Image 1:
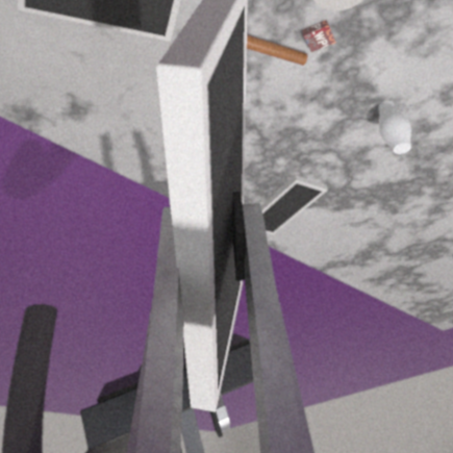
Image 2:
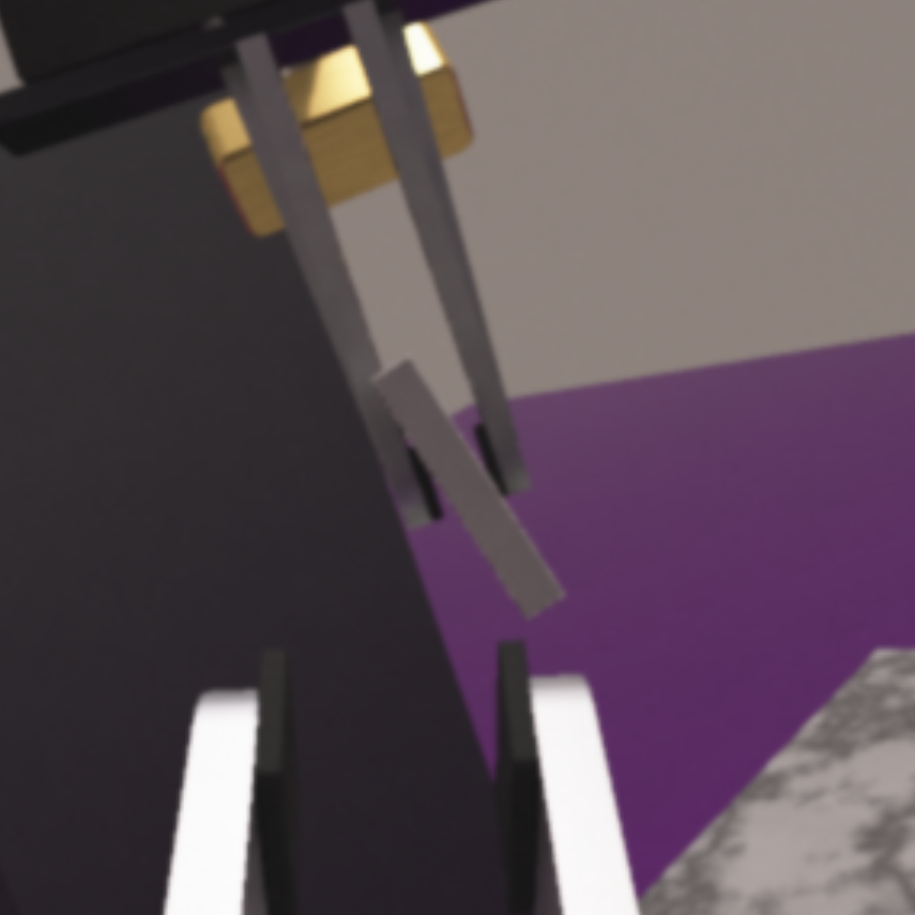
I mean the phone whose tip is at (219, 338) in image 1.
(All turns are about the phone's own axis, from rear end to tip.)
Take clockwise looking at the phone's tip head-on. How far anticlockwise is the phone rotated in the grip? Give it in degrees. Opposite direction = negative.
14.1

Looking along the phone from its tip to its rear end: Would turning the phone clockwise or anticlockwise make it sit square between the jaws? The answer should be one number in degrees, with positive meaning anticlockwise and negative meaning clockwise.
-14.1

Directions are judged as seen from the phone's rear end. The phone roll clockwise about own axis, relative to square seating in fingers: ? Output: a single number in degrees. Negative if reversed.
14.1

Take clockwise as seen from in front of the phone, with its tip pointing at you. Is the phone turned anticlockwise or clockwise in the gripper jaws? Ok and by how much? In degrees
14.1° anticlockwise
